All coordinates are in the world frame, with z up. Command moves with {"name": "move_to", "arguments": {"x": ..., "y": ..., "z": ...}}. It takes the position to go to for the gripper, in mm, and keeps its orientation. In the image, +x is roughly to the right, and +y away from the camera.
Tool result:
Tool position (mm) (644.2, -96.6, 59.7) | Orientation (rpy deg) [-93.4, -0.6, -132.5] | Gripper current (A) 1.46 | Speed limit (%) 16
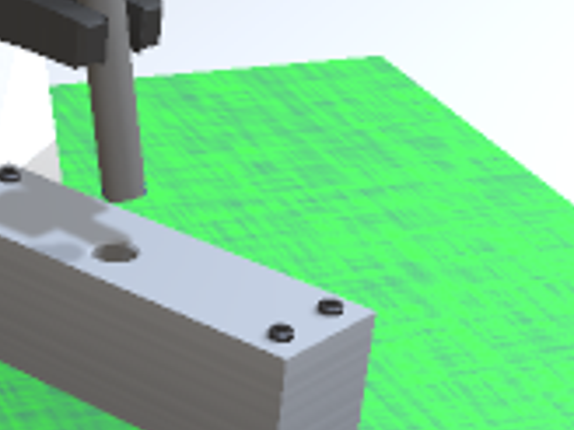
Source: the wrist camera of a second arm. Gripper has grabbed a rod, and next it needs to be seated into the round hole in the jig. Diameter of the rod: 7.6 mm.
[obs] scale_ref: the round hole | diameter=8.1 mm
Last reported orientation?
[-93.4, -0.6, -132.5]

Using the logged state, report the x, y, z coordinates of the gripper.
(644.2, -96.6, 59.7)
